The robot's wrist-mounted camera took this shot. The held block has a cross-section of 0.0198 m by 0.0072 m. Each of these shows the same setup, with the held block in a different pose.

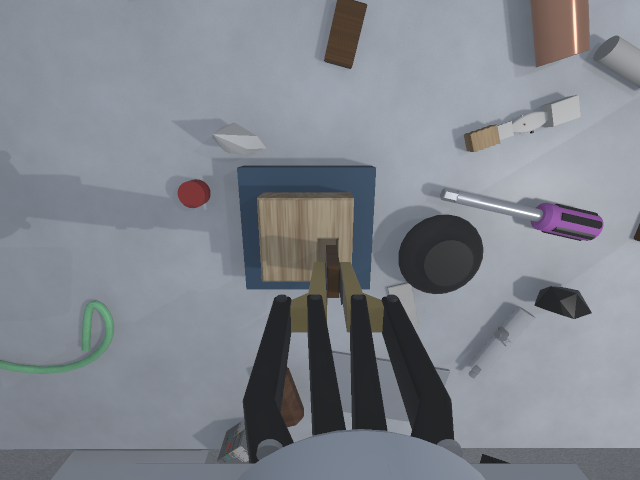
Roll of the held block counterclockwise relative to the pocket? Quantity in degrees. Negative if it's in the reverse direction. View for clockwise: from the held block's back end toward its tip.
0
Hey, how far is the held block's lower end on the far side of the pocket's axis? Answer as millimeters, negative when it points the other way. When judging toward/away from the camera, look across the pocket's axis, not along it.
1.1
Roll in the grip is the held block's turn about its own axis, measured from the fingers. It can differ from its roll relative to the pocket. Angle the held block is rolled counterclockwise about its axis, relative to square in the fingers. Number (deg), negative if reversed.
0
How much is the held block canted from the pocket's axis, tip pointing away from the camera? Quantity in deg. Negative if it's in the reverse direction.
0
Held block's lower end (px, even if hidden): (331, 258)
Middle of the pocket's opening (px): (327, 257)

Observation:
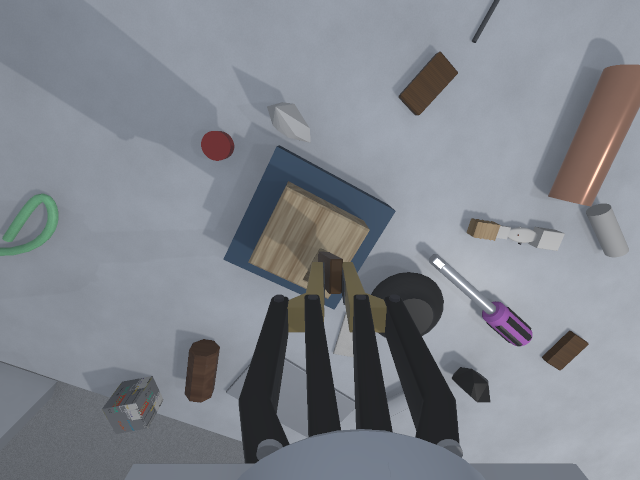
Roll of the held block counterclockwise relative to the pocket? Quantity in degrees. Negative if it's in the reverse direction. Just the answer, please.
25
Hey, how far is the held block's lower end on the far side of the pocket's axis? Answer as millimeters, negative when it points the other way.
-3.1
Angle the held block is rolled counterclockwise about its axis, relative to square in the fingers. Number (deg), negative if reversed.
-2
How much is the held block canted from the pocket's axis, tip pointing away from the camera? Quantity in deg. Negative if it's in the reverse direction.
14
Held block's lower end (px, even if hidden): (322, 266)
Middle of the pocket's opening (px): (320, 268)

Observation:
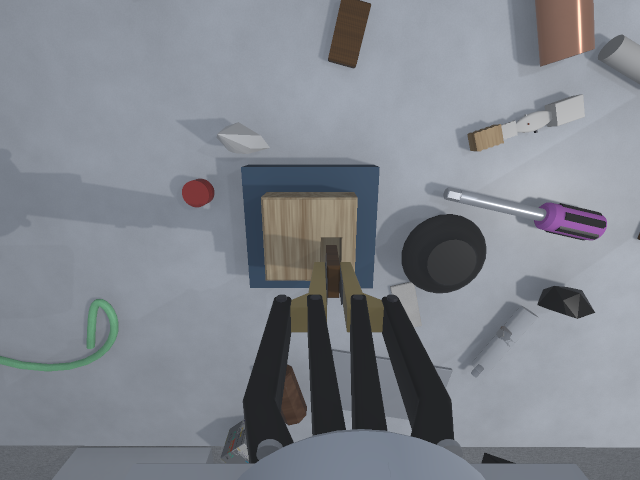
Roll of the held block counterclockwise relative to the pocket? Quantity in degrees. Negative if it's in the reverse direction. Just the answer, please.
0
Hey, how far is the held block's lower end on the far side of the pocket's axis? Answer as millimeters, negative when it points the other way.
1.2
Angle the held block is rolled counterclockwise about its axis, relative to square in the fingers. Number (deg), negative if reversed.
0
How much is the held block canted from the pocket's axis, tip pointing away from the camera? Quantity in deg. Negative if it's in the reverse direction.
0
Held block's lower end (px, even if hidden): (331, 258)
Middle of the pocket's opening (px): (330, 256)

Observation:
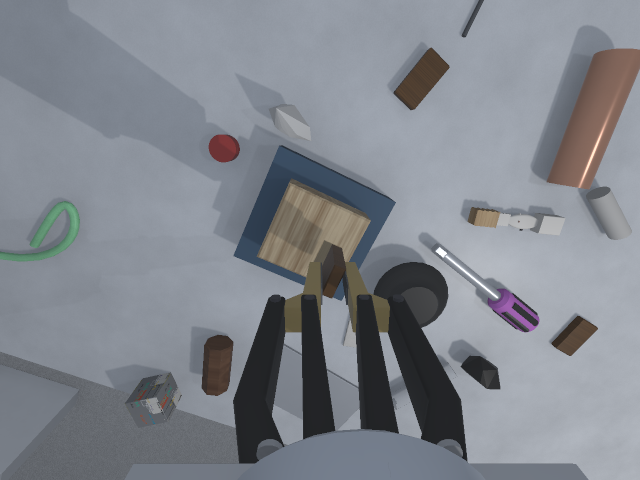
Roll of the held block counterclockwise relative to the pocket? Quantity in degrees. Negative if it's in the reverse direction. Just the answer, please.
2
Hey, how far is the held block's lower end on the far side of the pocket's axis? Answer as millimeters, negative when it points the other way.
-5.9
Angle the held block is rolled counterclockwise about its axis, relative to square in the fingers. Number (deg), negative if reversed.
-23
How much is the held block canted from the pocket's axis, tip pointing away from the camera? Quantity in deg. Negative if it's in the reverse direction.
1
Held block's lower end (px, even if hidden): (331, 258)
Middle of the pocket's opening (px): (324, 259)

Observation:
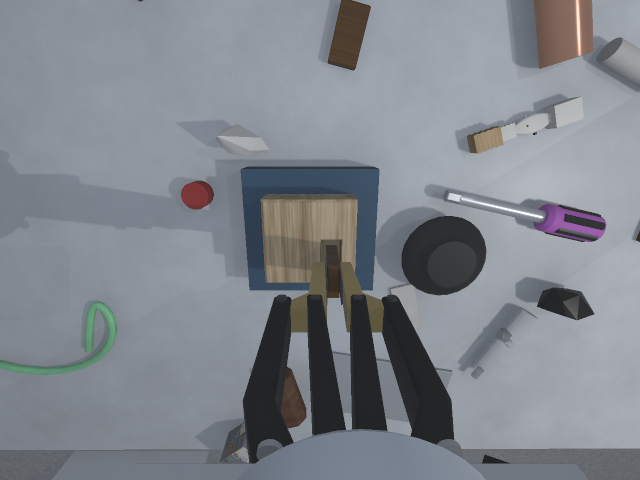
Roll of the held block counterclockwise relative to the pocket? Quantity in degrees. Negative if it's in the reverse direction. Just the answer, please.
0
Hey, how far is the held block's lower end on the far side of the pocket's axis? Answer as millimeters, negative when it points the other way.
0.0
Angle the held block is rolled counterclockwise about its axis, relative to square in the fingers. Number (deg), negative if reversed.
0
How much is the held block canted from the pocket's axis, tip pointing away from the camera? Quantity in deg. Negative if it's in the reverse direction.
0
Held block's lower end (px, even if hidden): (331, 258)
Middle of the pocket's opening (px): (331, 258)

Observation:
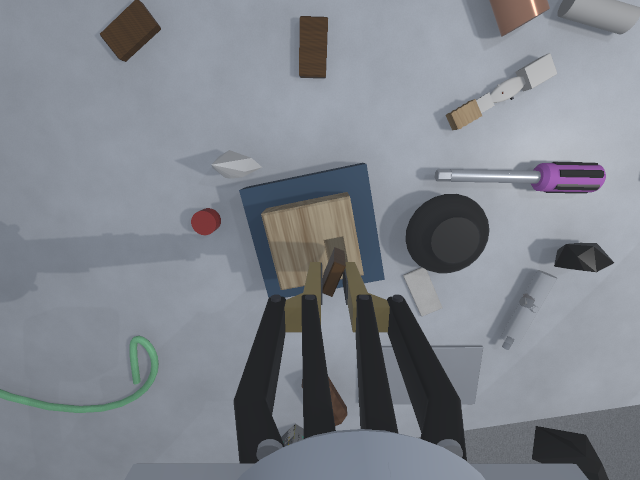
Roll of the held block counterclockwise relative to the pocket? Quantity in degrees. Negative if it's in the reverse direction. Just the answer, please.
-33
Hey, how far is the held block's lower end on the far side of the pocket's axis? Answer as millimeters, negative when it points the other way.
0.1
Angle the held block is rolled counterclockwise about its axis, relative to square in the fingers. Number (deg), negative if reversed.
-22
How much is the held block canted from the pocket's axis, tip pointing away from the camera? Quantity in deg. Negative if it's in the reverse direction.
5
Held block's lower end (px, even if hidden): (333, 261)
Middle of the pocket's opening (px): (336, 255)

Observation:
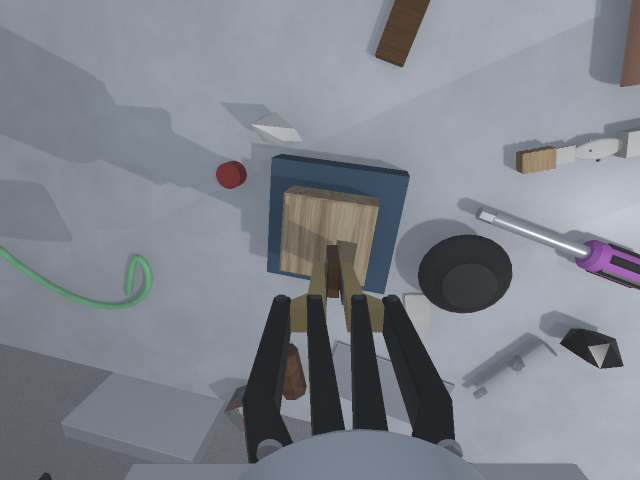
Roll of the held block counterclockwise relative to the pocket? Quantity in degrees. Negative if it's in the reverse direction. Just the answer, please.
4
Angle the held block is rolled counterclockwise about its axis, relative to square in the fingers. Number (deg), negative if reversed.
-2
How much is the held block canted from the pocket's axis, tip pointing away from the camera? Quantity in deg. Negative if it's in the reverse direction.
8
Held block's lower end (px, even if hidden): (331, 258)
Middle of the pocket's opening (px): (343, 259)
